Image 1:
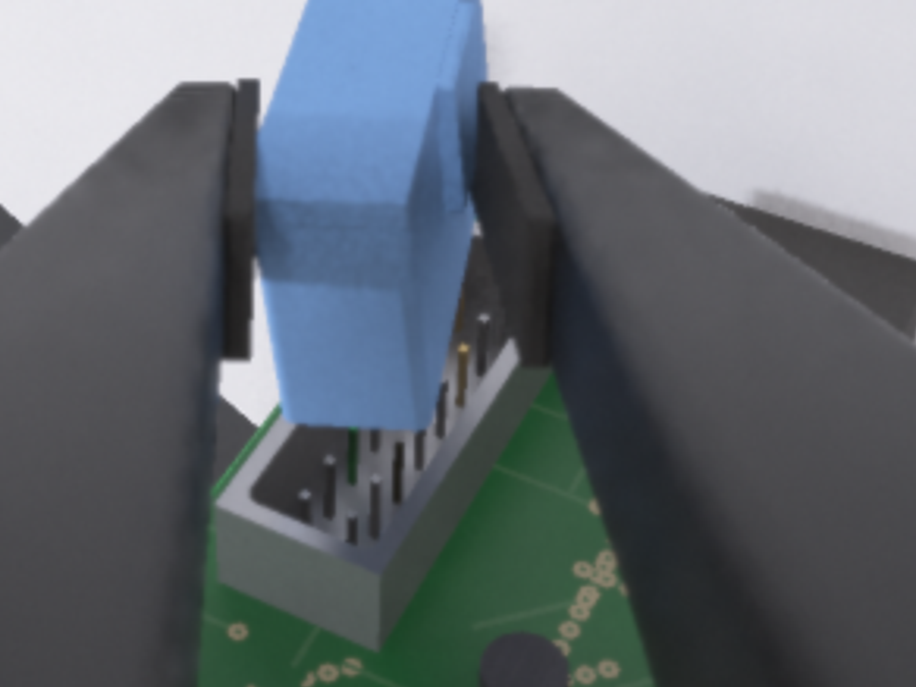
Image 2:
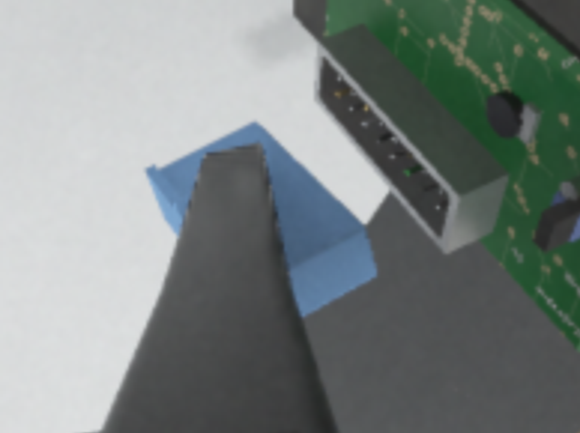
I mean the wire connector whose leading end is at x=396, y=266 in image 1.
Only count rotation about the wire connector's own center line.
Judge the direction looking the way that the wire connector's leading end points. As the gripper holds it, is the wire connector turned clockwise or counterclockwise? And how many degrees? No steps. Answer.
Clockwise, 11.5°

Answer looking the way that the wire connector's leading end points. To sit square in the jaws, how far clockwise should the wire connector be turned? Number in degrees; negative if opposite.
-11.5

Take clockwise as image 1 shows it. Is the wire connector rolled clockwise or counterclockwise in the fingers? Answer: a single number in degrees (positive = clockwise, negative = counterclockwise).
11.5
